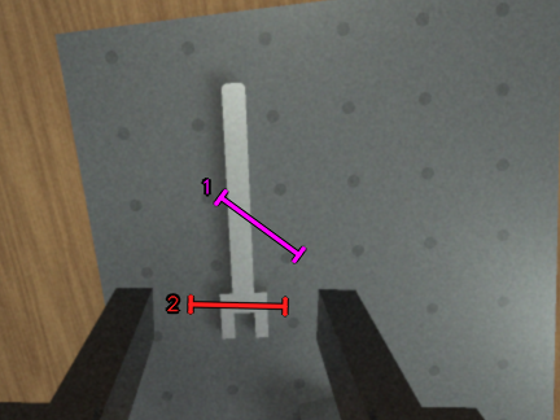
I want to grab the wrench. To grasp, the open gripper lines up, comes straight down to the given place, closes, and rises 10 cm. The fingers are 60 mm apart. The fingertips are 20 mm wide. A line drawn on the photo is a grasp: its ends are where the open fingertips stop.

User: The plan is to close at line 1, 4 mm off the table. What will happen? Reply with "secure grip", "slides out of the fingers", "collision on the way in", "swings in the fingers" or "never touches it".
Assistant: collision on the way in
